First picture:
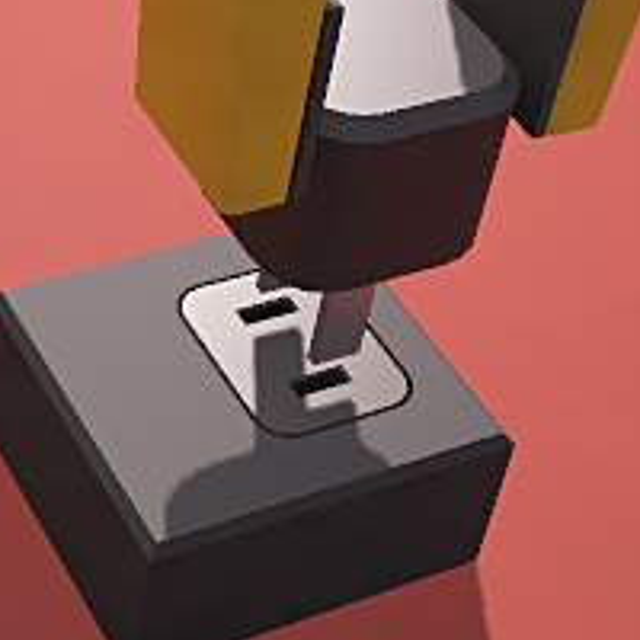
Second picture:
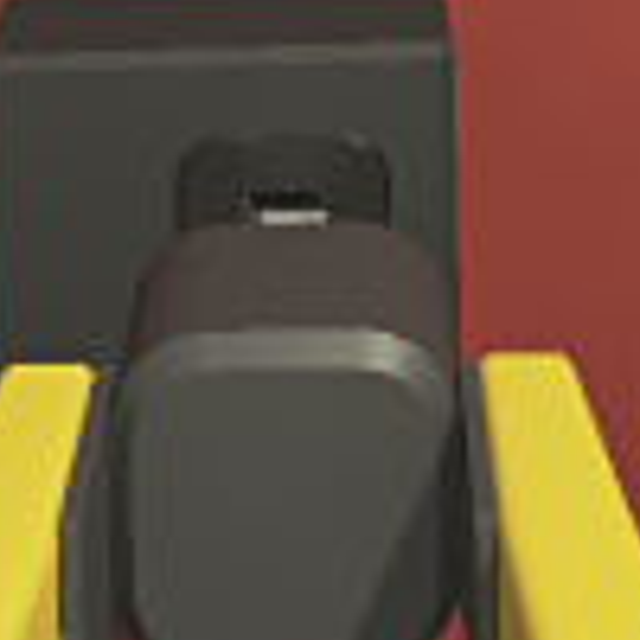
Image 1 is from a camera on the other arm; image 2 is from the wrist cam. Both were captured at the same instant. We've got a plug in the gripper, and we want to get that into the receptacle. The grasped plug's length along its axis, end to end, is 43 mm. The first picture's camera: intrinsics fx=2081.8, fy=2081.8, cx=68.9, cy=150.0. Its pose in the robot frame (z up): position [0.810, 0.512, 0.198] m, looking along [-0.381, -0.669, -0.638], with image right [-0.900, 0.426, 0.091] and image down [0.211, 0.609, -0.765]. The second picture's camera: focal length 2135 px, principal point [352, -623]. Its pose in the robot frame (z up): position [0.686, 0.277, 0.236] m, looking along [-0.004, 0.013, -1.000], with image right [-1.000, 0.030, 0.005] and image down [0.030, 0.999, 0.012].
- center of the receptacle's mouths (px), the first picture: [293, 345]
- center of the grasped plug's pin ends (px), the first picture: [306, 321]
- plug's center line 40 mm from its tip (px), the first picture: [367, 56]
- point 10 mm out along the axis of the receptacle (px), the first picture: [306, 285]
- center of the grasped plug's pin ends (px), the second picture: [296, 281]
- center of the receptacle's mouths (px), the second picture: [285, 268]
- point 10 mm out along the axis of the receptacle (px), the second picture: [282, 313]
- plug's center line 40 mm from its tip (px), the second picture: [286, 498]
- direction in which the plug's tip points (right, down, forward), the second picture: [0.00, -0.01, 1.00]
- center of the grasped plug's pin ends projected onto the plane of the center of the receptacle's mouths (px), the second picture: [297, 266]
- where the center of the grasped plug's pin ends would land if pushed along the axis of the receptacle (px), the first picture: [301, 341]
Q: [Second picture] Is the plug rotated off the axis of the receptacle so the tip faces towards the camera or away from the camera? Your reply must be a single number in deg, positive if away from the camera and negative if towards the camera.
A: 0
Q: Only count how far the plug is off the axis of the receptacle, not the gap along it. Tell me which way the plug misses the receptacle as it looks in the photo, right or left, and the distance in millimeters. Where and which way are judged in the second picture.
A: Right, 1.3 millimeters
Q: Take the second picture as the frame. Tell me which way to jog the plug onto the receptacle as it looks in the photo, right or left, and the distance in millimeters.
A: Left, 1.3 millimeters
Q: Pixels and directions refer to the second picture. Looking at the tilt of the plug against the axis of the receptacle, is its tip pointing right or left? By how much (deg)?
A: 0°
